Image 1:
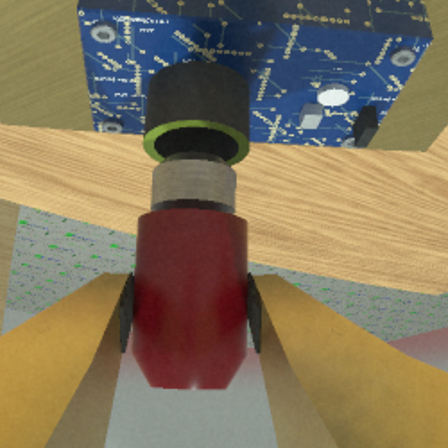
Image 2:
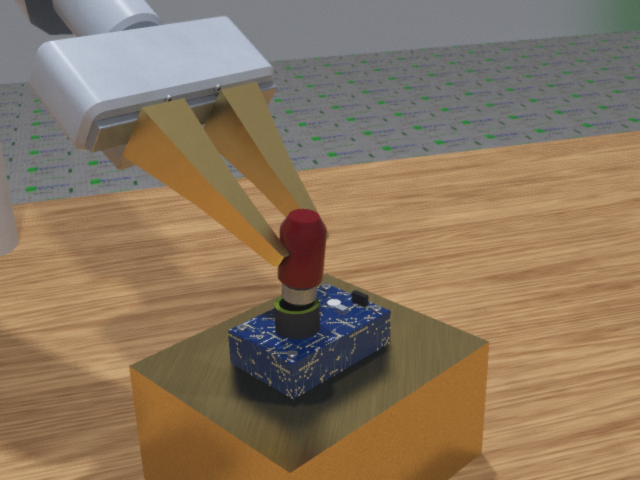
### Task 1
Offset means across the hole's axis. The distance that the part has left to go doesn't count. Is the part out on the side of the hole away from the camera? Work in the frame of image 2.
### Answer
No
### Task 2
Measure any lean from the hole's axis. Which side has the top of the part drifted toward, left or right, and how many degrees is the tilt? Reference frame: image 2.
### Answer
Right, 5°
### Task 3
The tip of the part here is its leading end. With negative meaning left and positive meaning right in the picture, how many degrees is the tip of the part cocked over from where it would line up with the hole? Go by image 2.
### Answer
-5°
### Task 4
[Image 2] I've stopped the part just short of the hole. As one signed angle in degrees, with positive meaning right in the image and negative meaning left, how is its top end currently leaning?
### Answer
5°
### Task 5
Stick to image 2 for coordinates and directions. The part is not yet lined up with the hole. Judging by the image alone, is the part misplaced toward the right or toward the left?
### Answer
Toward the right
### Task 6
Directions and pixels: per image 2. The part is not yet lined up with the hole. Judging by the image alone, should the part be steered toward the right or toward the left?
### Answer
Toward the left
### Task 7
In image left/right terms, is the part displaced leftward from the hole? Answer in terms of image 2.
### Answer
No
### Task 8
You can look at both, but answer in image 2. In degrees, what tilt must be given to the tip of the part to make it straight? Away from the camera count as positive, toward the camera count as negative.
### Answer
-5°
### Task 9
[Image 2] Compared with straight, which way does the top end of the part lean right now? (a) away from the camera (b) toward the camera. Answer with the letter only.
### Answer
b
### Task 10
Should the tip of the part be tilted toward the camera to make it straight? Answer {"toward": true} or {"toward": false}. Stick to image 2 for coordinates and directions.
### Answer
{"toward": true}
